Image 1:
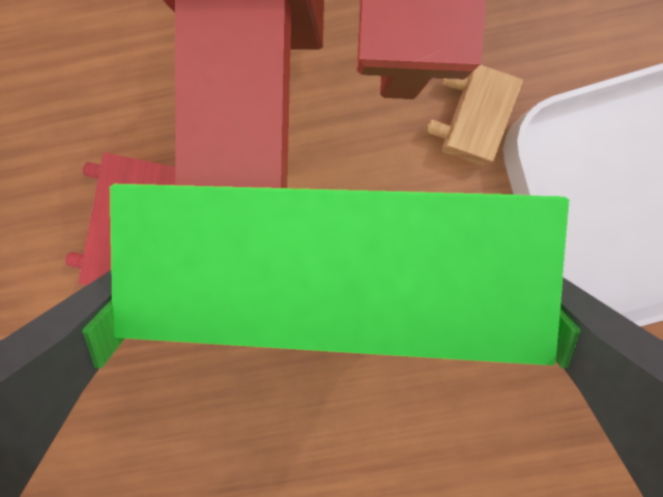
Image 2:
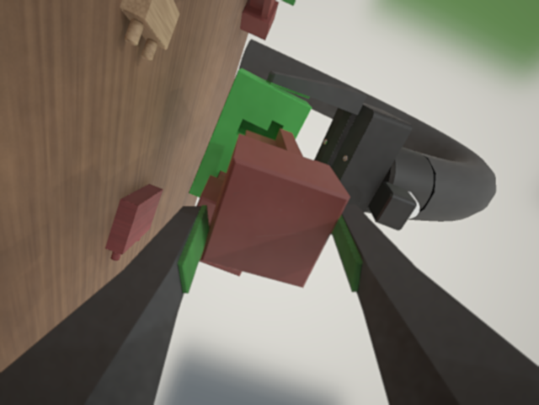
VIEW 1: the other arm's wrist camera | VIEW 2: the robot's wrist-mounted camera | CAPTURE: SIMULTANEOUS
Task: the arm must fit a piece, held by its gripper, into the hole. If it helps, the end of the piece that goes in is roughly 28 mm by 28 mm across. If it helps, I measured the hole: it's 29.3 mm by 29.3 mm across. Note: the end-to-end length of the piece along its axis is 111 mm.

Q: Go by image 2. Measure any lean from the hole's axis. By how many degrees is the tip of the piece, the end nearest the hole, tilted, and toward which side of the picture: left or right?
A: 2° to the left
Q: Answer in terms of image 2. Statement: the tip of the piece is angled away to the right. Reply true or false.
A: false
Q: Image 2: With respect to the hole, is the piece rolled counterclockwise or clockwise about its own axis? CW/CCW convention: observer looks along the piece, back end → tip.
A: Counterclockwise
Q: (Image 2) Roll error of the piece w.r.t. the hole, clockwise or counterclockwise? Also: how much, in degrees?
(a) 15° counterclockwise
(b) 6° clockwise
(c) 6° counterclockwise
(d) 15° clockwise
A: c
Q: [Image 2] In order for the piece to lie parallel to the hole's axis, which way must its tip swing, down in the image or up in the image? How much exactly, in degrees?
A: 0°
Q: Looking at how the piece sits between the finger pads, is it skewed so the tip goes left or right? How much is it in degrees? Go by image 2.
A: Left, 2°
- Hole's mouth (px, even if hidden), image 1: (393, 197)
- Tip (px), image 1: (407, 85)
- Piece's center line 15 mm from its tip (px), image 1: (411, 26)
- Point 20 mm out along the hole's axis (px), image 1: (396, 125)
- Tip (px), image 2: (264, 145)
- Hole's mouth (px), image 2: (257, 135)
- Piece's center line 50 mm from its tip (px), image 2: (266, 170)
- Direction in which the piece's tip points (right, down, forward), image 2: [-0.04, -0.42, 0.91]
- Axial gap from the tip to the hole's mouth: 29.4 mm
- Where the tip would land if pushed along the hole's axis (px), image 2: (264, 135)
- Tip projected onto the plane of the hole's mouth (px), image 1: (402, 196)
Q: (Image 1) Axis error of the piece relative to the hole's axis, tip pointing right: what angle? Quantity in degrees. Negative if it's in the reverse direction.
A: -1
